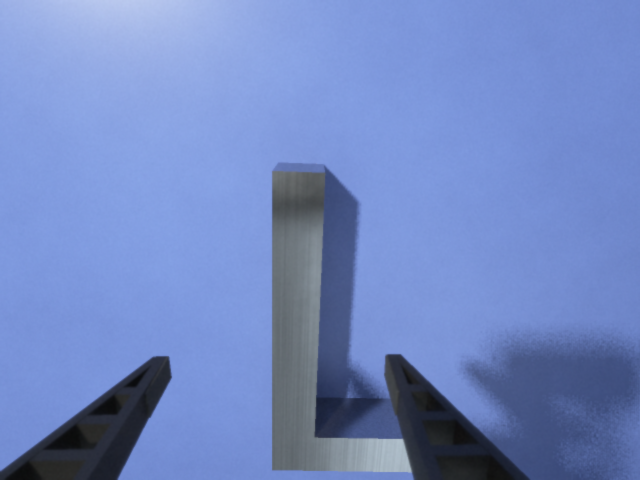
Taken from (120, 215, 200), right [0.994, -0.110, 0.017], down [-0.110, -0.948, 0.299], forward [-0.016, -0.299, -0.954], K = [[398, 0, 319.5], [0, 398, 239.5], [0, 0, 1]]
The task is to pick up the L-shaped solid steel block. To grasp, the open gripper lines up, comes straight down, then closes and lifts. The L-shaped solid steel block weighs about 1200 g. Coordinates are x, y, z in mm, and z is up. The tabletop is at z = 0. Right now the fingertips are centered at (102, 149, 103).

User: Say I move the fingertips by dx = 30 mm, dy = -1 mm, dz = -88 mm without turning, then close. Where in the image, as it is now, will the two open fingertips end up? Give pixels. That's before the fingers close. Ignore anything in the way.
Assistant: (293, 254) and (415, 253)

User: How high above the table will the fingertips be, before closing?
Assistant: 15 mm

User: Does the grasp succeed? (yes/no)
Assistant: no

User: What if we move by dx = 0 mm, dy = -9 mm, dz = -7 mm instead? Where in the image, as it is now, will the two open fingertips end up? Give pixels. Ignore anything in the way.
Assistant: (185, 379) and (382, 377)

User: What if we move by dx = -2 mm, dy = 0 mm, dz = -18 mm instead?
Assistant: (184, 333) and (369, 331)

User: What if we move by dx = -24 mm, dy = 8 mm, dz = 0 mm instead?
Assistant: (78, 352) and (296, 350)

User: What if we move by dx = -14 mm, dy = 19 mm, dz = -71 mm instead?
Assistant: (184, 235) and (321, 234)
